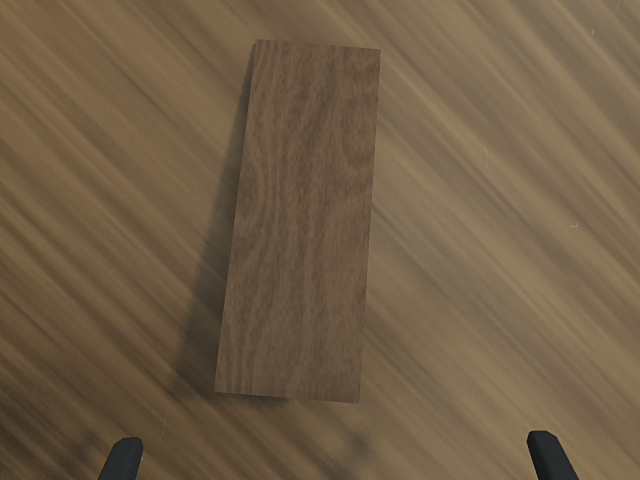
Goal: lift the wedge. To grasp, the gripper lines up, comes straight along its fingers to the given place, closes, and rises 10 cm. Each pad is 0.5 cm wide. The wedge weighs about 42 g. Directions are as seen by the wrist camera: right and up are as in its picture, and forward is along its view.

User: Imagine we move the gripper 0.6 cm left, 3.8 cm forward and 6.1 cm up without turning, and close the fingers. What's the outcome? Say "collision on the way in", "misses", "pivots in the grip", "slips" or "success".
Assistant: success

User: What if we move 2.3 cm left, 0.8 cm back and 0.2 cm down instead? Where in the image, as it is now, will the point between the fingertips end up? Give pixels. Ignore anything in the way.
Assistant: [218, 465]
